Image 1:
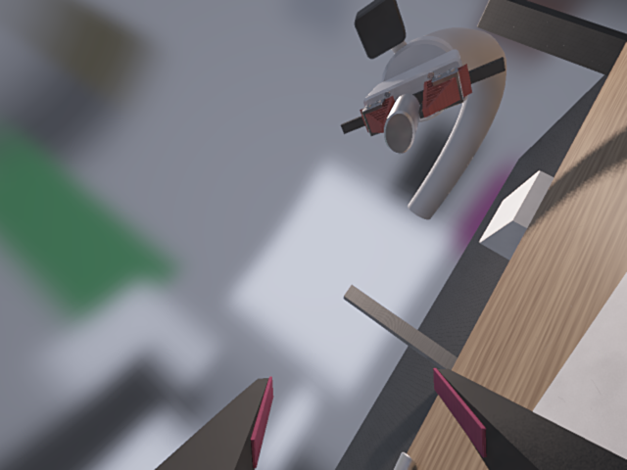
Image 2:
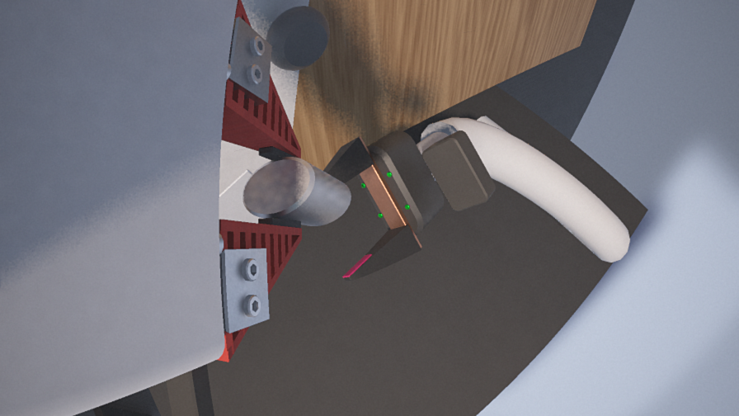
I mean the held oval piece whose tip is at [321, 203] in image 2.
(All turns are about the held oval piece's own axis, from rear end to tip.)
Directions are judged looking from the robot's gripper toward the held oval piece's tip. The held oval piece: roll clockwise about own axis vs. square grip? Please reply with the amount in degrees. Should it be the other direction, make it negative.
-16
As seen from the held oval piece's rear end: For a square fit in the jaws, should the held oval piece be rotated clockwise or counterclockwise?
Clockwise
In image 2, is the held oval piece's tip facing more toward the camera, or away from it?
Away
